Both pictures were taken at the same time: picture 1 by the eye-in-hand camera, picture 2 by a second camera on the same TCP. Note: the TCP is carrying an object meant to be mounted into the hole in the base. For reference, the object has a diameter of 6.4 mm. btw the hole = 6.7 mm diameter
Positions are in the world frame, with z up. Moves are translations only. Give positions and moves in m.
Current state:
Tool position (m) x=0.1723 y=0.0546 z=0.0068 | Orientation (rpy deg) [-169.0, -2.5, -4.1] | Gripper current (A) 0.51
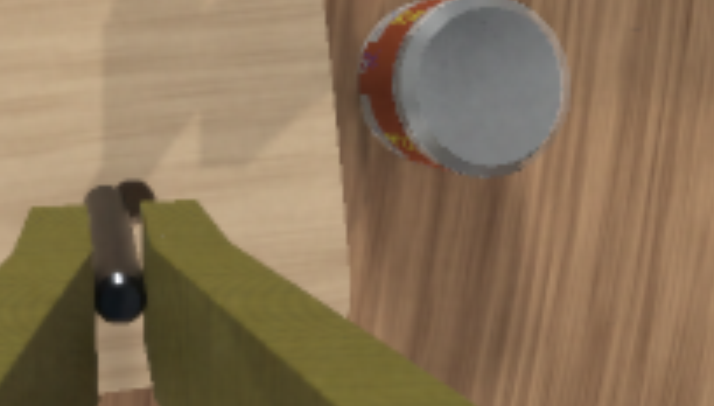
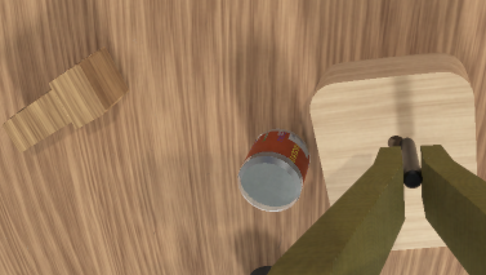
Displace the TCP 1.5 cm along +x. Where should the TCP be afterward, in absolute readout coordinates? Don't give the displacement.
x=0.1873 y=0.0546 z=0.0068
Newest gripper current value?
0.51 A
